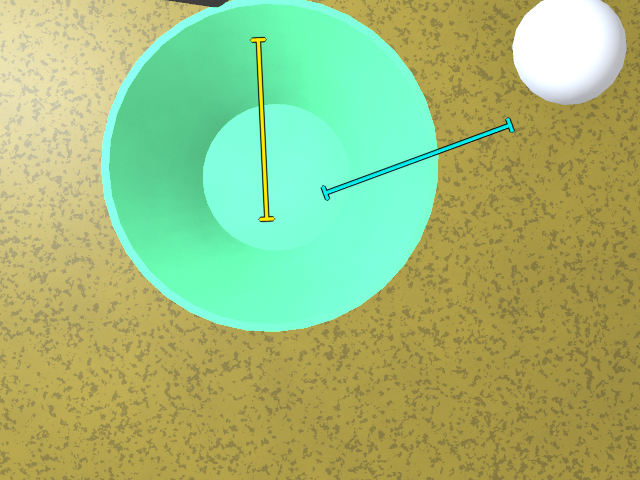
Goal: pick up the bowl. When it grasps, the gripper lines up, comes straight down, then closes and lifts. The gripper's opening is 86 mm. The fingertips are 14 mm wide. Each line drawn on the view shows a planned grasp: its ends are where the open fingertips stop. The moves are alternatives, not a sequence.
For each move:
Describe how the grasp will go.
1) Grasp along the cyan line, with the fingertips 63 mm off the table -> The fingers miss it, and close on air.
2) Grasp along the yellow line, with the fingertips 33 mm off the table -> A finger hits the bowl on the way in.
